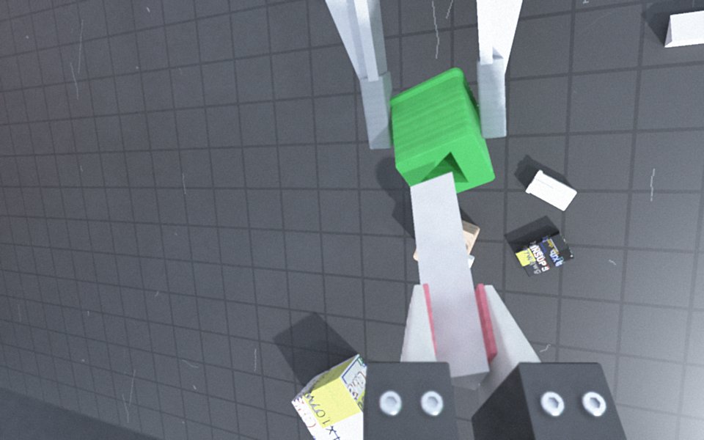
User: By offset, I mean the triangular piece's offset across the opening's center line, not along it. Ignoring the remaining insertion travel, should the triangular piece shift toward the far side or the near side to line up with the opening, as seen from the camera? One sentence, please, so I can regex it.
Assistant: It should shift toward the far side.
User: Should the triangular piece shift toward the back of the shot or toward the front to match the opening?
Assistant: Toward the back
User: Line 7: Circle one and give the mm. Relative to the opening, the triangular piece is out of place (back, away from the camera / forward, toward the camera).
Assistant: Forward, toward the camera, 4.4 mm
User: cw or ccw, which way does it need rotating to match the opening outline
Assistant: ccw
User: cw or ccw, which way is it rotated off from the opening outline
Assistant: cw
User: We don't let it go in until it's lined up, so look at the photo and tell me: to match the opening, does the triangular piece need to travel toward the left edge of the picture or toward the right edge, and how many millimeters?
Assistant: Toward the right edge, 4.5 mm
